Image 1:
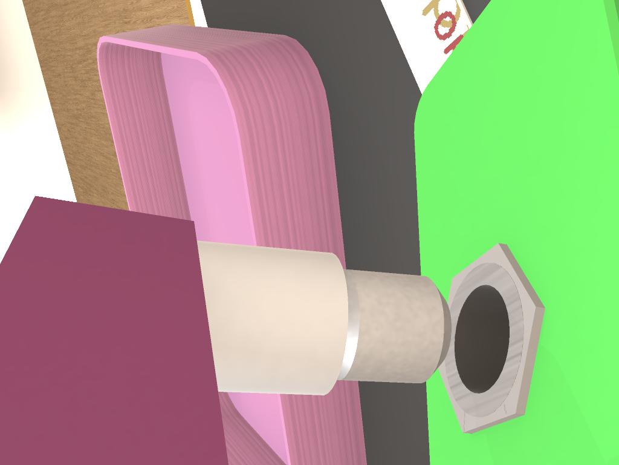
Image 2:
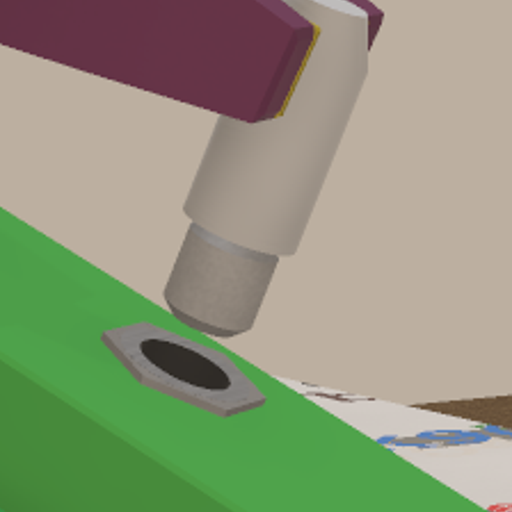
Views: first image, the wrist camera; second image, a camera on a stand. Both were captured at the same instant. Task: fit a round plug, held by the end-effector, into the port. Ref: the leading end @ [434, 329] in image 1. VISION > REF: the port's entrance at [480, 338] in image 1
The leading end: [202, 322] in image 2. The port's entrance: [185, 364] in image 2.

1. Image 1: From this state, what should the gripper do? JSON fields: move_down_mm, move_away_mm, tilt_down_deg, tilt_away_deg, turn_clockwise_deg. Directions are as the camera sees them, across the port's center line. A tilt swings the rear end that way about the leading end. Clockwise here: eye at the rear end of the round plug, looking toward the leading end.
{"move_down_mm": 0.3, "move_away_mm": 0.7, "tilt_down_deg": -4, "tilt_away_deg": 0, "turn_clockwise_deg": 0}

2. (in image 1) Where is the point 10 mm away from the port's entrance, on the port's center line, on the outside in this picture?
[406, 328]

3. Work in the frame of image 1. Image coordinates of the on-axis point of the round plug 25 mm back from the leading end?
[231, 317]

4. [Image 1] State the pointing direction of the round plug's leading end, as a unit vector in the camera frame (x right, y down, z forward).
[0.96, 0.09, 0.27]

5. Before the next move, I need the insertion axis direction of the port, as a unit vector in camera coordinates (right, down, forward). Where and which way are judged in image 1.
[0.95, 0.15, 0.26]

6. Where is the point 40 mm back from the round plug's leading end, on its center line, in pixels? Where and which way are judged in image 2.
[309, 53]

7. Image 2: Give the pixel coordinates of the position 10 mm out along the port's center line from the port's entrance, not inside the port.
[214, 300]

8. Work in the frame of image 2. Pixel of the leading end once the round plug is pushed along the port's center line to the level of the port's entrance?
[182, 365]

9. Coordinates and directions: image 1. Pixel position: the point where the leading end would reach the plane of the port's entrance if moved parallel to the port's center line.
[483, 336]

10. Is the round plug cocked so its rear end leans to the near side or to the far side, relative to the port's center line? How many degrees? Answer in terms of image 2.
Far side, 2 degrees

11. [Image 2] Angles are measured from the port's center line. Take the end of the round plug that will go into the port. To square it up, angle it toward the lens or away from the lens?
Away from the lens
